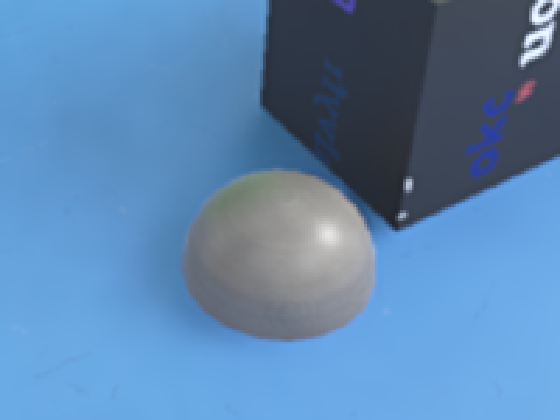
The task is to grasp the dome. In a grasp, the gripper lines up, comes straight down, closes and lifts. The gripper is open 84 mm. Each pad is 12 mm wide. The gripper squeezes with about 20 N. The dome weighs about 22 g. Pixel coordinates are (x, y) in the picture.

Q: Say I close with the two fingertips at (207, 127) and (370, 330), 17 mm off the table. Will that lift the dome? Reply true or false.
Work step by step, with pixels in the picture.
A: Way in: clear.
The fingers overlap it by 9 mm from their tips.
They meet a corner or a slope.
That's too steep for friction to hold.
Answer: false
